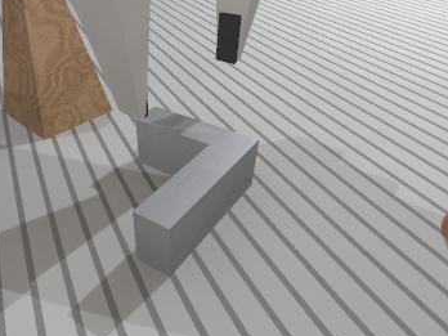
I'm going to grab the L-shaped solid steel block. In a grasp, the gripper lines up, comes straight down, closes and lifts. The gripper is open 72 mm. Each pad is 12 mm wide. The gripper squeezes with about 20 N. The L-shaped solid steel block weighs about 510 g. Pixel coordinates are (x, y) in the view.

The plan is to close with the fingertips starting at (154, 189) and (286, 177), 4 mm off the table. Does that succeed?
Yes
